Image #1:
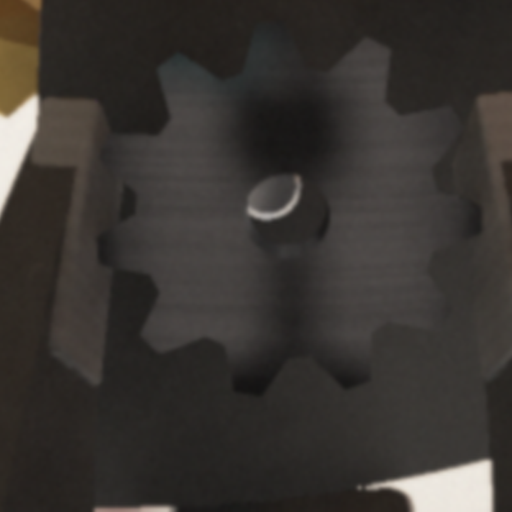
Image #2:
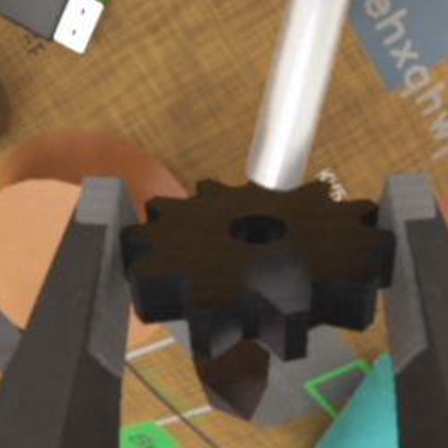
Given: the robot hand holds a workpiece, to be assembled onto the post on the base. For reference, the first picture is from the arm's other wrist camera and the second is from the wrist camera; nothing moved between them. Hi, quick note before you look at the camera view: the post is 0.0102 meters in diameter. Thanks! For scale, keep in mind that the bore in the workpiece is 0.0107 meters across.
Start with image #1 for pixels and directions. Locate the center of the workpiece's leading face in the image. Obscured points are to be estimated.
(287, 207)
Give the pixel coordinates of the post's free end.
(268, 186)
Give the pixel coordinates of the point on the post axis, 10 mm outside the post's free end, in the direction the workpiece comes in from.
(284, 193)
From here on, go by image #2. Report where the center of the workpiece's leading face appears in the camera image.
(257, 228)
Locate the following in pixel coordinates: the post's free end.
(272, 179)
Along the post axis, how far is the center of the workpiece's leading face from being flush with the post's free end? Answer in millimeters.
9.3 mm
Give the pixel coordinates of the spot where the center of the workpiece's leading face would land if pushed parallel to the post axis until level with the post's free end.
(269, 183)
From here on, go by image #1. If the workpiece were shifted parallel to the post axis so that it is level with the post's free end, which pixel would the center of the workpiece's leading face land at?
(272, 199)
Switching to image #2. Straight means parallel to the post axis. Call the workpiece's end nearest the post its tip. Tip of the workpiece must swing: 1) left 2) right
2
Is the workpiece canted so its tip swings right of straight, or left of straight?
Left
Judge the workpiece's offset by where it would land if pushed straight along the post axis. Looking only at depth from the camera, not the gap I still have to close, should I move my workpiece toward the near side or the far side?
Toward the far side.
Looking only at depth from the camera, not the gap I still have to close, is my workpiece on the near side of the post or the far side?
It's on the near side.
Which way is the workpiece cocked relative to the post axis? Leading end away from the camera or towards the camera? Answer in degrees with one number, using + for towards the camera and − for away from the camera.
2
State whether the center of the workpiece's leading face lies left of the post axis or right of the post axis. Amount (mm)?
left, 0.2 mm
